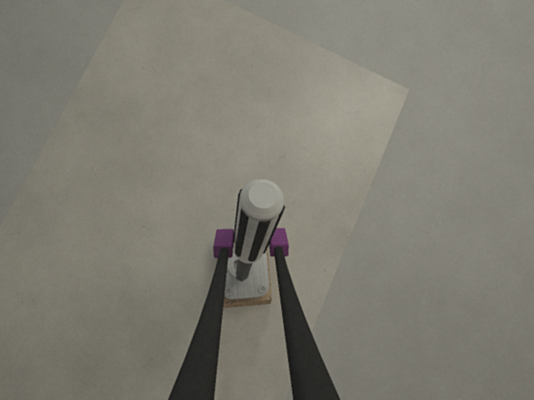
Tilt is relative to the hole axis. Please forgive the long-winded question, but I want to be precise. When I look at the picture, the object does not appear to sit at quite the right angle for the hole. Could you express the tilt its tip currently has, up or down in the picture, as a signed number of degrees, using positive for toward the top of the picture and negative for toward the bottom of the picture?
-7°
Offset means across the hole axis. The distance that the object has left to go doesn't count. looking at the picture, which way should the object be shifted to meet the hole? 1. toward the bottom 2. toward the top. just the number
2
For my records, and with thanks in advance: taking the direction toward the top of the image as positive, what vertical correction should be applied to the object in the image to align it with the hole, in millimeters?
+9.3 mm
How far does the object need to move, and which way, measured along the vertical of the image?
9.3 mm toward the top
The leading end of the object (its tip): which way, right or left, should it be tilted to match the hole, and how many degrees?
Right, 3°
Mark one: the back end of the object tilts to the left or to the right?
right
